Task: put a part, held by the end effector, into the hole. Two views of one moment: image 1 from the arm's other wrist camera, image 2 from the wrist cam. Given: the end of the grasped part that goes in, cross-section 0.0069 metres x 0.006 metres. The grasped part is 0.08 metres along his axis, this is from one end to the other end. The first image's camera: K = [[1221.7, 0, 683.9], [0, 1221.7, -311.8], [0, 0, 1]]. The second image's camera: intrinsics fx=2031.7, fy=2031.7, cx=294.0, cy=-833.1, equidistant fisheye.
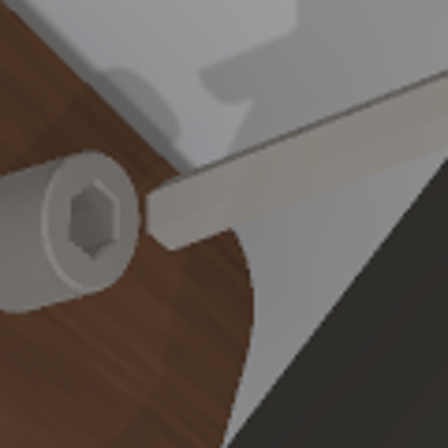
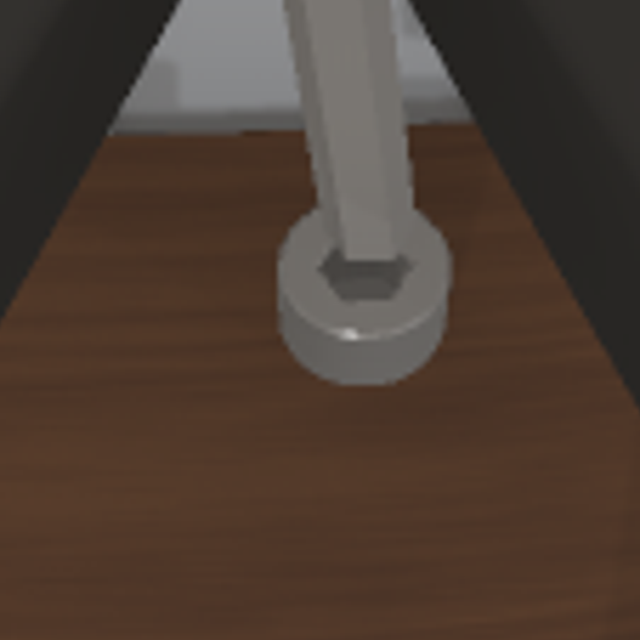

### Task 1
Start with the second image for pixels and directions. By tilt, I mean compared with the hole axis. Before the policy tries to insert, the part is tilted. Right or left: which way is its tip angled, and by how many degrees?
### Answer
Right, 5.6 degrees
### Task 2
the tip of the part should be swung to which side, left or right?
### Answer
left
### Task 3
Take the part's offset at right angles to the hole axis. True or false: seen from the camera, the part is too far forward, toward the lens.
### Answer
True
